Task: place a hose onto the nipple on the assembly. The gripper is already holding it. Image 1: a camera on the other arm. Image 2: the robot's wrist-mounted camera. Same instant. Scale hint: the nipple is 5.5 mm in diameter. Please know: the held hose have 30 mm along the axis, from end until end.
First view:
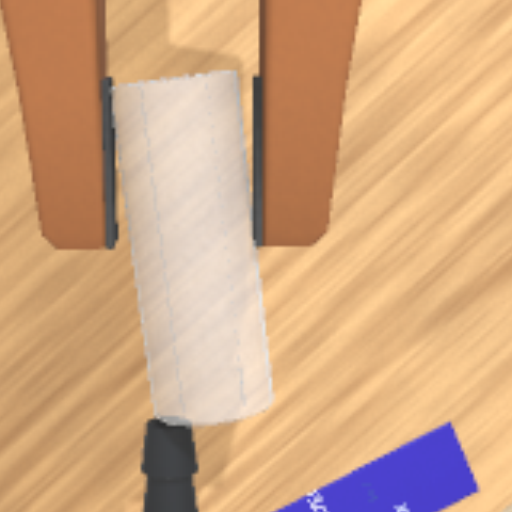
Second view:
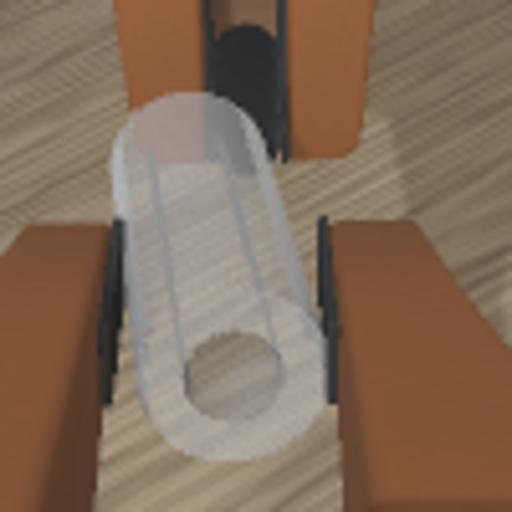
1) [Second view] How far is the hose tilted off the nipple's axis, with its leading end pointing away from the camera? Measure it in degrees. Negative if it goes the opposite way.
0

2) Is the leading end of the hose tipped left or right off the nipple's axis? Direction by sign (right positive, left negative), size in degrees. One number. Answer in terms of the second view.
-6

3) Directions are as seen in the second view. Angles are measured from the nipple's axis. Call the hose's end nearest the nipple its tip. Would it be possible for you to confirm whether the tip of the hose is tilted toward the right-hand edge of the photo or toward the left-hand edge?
It is tilted toward the left-hand edge.

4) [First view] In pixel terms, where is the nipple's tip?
(168, 422)

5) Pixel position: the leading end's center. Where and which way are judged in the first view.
(213, 408)

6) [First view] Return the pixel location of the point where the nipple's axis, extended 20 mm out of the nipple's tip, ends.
(165, 208)

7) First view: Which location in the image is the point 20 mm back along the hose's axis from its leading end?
(187, 194)

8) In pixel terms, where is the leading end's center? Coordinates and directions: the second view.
(188, 162)

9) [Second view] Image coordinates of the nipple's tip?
(247, 150)

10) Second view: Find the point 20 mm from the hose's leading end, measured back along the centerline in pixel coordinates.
(216, 293)

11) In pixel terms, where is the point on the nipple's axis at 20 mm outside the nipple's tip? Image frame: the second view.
(248, 280)

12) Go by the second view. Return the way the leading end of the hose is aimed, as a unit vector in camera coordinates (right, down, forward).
[-0.09, -0.33, 0.94]

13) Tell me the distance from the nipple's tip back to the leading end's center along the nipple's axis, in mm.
1.3

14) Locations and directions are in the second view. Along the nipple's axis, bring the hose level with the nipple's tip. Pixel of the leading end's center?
(188, 155)

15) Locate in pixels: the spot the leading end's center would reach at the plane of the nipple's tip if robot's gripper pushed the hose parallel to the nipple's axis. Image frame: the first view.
(214, 421)
